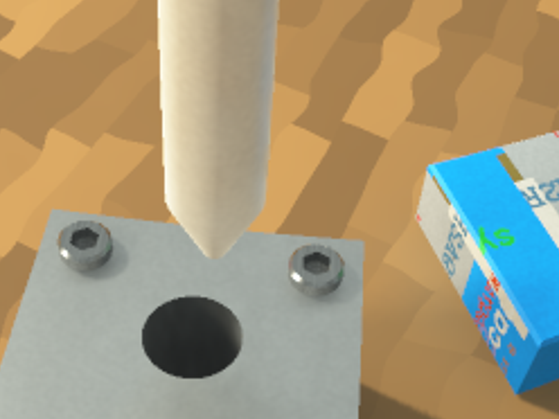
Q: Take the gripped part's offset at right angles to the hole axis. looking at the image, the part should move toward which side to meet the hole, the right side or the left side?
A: the left side
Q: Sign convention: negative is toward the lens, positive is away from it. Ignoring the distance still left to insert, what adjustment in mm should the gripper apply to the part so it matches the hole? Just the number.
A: -1.6
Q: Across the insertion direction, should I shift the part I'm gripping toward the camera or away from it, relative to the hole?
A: I should shift it toward the camera.
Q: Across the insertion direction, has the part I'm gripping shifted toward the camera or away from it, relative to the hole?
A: It has shifted away from the camera.
